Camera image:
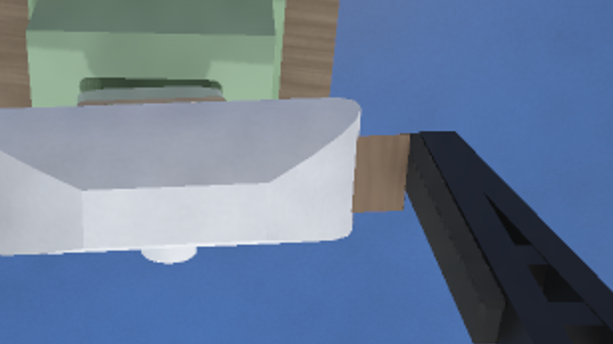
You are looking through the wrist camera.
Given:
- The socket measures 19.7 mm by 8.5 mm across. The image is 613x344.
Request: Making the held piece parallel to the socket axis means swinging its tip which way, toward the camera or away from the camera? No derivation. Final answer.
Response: Toward
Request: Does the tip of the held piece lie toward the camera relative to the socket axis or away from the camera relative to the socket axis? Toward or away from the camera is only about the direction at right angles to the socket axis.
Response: Toward
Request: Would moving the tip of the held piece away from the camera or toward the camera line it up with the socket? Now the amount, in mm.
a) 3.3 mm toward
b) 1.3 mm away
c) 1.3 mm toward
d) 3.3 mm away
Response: d
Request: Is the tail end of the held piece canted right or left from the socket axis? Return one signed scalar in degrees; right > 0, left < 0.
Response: 7
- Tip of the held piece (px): [146, 107]
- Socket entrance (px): [150, 105]
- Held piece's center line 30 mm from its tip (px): [170, 194]
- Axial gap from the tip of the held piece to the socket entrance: 6.4 mm
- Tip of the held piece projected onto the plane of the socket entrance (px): [149, 84]
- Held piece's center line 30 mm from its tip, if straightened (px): [128, 244]
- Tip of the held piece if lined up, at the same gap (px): [147, 129]
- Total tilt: 14 deg
